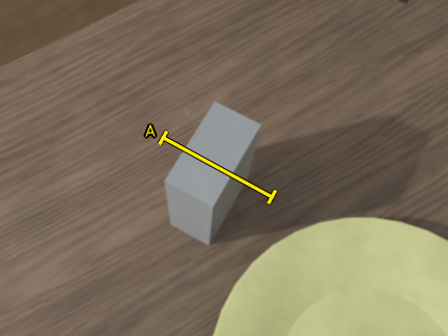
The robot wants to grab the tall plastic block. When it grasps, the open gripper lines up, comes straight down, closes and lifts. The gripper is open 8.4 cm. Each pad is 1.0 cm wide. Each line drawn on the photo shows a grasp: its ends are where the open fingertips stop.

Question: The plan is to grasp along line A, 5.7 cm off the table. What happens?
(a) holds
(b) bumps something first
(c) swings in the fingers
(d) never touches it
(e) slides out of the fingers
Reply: a
